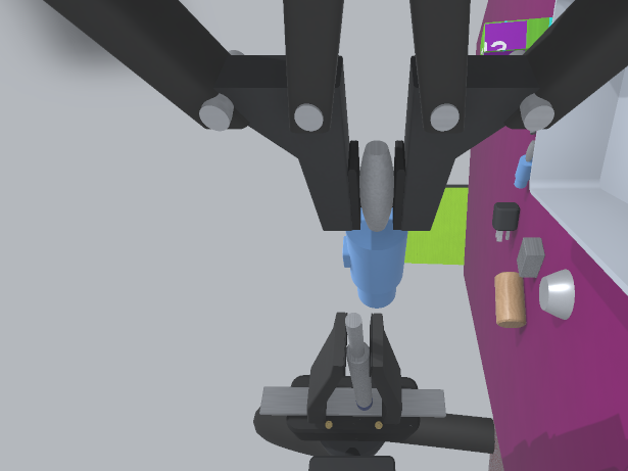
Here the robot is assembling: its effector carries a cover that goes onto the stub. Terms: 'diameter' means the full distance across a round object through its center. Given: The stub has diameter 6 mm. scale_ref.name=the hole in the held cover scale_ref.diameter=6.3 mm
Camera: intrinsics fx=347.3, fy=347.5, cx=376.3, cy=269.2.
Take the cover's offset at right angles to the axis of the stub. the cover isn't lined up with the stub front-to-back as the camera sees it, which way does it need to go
forward, toward the camera
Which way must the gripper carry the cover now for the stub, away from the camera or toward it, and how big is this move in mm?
Toward the camera, 8 mm.
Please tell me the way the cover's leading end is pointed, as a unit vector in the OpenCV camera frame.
[0.00, 0.54, 0.84]
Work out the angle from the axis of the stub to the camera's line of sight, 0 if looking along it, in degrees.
25
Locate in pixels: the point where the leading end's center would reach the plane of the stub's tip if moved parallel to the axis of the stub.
(376,299)
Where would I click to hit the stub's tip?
(353,320)
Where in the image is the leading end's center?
(376,291)
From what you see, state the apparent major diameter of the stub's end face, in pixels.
17
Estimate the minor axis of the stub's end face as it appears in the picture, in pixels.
15
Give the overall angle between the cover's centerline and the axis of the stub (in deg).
0
